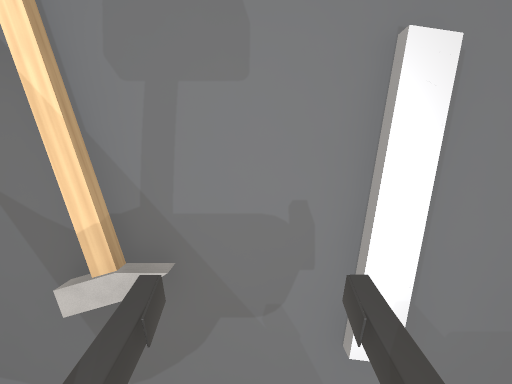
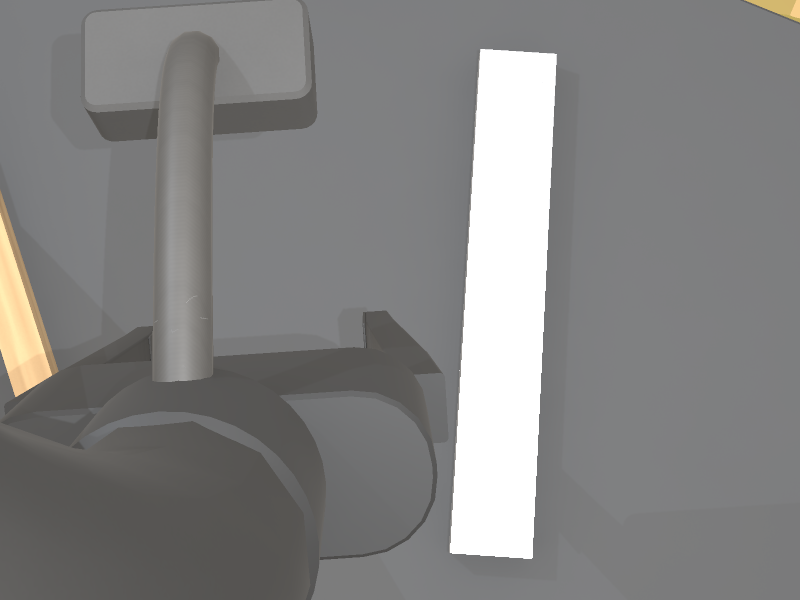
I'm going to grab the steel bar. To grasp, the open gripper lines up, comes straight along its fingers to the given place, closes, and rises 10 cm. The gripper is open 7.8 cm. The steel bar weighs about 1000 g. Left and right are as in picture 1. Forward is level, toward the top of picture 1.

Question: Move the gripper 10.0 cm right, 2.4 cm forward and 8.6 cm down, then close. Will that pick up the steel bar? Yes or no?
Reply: Yes
